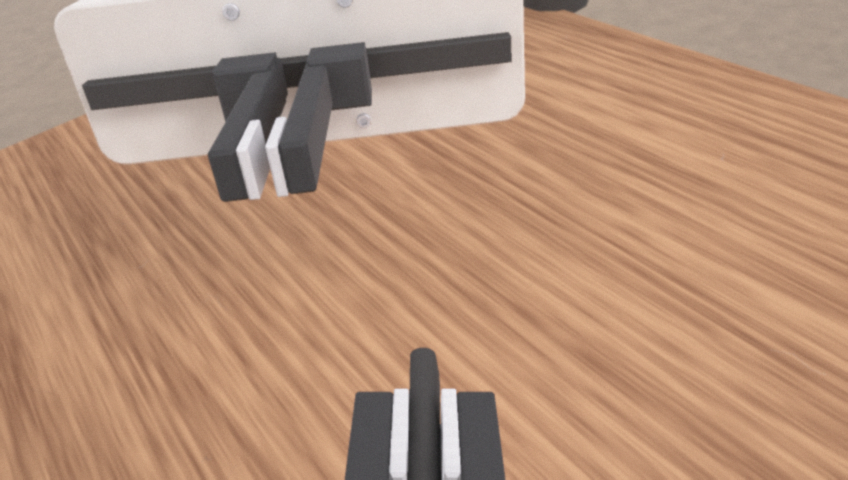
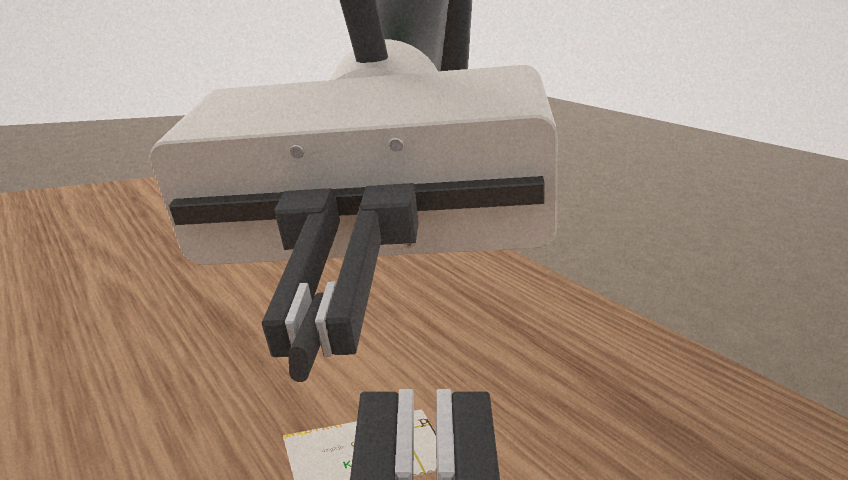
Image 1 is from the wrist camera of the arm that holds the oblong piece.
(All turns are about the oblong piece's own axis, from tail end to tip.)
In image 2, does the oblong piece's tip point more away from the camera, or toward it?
toward
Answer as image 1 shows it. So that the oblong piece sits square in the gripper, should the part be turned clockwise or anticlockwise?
clockwise
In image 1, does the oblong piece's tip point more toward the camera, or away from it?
away
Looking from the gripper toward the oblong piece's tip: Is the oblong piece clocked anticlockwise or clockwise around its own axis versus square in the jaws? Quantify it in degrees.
anticlockwise, 7.6 degrees
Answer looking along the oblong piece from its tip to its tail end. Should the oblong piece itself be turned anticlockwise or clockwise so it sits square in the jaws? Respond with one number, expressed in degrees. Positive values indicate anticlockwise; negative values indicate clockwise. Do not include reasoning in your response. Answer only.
7.6
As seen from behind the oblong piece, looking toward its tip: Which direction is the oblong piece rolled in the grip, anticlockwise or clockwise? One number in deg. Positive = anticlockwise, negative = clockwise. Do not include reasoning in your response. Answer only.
7.6
